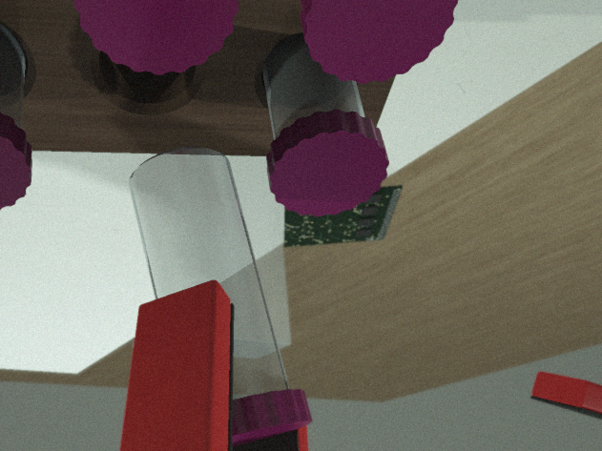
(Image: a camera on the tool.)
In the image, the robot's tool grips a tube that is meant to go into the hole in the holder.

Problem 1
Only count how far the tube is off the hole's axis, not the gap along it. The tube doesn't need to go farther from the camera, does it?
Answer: Yes, it does.
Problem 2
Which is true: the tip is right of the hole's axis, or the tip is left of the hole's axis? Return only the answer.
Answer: right
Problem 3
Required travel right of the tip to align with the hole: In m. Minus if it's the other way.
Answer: -0.0052
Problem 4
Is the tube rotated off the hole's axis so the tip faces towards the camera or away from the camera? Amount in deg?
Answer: towards, 16 degrees
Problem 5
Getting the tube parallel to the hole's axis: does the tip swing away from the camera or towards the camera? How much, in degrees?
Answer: away, 16 degrees
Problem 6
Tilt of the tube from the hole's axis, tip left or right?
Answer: left
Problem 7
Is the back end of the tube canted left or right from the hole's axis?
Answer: right
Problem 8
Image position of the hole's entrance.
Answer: [148, 70]
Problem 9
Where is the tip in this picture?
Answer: [178, 171]
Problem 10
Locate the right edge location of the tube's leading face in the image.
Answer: [223, 163]
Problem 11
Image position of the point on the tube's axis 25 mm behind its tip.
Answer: [206, 283]
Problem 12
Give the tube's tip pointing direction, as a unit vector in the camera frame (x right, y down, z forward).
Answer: [-0.24, -0.95, 0.18]
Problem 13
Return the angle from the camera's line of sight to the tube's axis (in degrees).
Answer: 63 degrees
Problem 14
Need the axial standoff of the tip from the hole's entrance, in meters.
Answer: 0.0352 m
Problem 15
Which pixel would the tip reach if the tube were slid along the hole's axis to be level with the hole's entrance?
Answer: [169, 58]
